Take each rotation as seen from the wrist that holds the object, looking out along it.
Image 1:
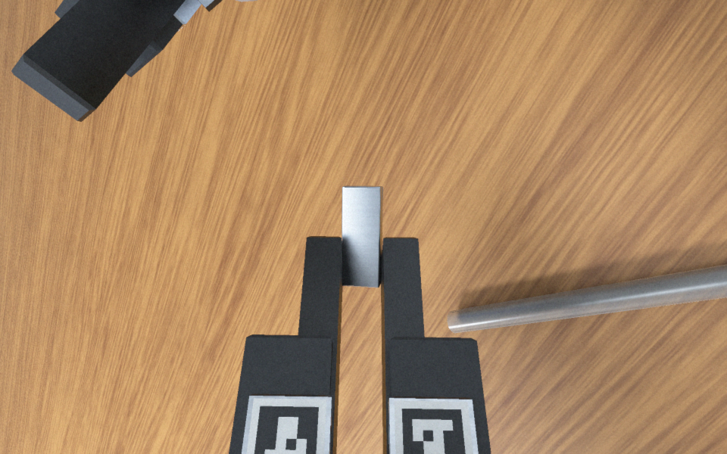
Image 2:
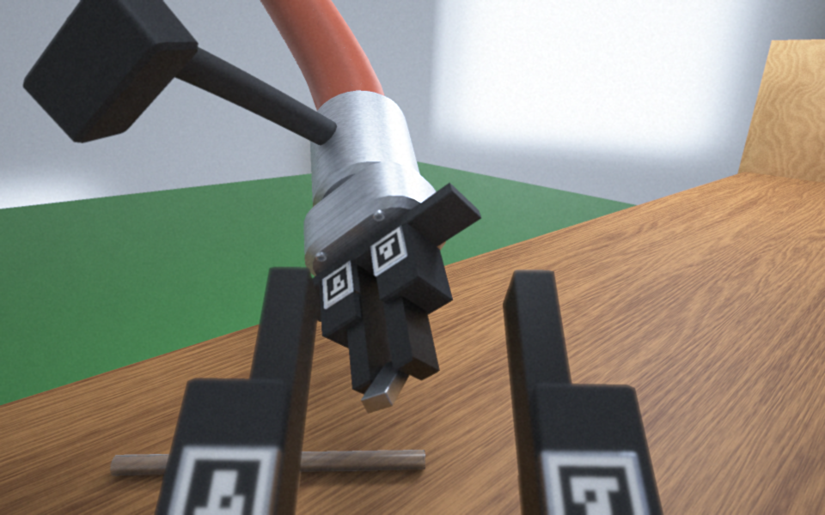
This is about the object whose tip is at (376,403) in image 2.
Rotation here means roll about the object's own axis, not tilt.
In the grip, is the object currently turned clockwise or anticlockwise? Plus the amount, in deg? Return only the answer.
anticlockwise, 9°
